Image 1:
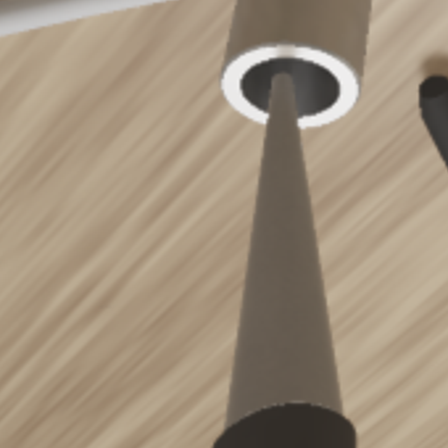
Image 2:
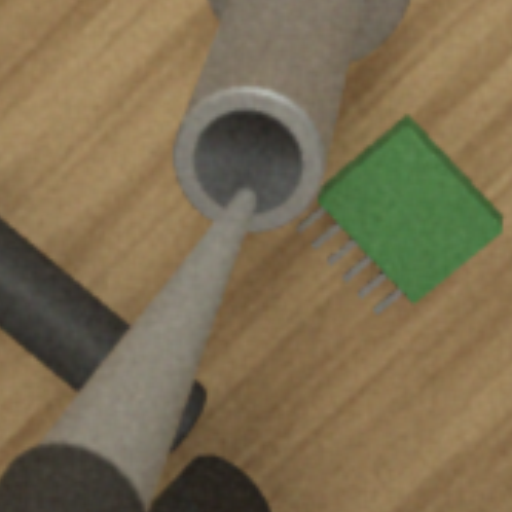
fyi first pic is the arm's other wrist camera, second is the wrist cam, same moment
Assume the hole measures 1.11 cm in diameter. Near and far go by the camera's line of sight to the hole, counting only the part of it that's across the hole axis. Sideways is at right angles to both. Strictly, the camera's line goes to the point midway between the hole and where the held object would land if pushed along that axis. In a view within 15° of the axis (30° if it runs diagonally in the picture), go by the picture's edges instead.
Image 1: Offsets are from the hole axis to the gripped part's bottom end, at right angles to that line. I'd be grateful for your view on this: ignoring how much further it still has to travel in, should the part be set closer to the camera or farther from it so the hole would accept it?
farther

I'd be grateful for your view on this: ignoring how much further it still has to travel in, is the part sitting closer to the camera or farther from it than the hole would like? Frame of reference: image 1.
closer

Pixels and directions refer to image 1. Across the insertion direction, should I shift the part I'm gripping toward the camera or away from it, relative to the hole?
I should shift it away from the camera.

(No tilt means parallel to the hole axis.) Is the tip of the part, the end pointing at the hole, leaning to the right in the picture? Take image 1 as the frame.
No

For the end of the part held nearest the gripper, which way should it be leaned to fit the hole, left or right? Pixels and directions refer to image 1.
left

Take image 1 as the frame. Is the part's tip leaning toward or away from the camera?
It's leaning away from the camera.

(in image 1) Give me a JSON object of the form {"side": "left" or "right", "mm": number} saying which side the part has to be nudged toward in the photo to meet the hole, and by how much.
{"side": "right", "mm": 1.1}

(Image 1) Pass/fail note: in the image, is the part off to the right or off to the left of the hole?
Off to the left
